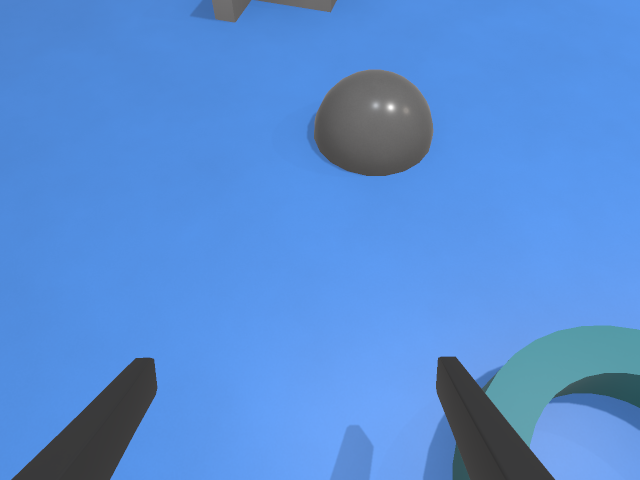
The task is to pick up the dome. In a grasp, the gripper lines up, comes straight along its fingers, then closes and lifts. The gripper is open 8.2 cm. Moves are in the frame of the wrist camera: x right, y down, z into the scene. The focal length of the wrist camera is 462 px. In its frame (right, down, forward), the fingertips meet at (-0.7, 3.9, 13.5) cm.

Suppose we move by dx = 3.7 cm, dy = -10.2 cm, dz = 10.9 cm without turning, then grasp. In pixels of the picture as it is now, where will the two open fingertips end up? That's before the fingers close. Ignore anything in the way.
(298, 121) and (454, 120)

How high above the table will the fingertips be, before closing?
1.3 cm

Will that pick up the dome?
Yes
